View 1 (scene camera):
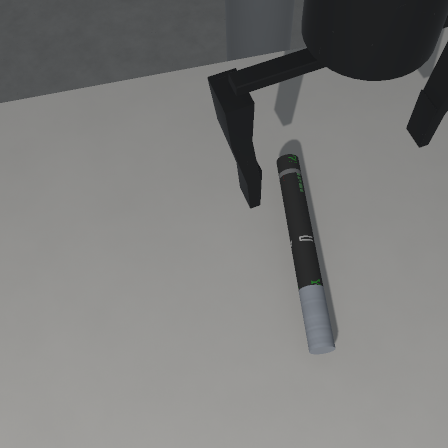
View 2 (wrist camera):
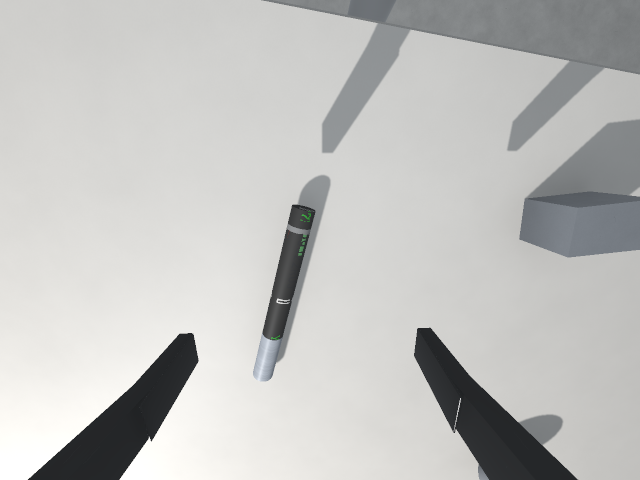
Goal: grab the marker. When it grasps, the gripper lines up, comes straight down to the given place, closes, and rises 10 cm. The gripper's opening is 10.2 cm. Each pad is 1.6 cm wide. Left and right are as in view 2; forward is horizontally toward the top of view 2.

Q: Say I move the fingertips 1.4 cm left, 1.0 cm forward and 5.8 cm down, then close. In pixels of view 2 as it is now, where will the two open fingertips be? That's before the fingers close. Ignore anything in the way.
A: (212, 273) and (364, 270)

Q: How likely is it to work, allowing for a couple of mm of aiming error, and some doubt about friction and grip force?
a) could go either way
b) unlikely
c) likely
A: b

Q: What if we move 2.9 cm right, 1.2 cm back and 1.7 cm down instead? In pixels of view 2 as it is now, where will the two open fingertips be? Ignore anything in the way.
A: (267, 342) and (453, 338)

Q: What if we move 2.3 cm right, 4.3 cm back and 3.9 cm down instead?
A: (267, 359) and (420, 355)

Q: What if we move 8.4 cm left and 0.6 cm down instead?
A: (24, 340) and (238, 335)

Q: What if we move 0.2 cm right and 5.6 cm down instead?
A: (237, 288) and (386, 285)
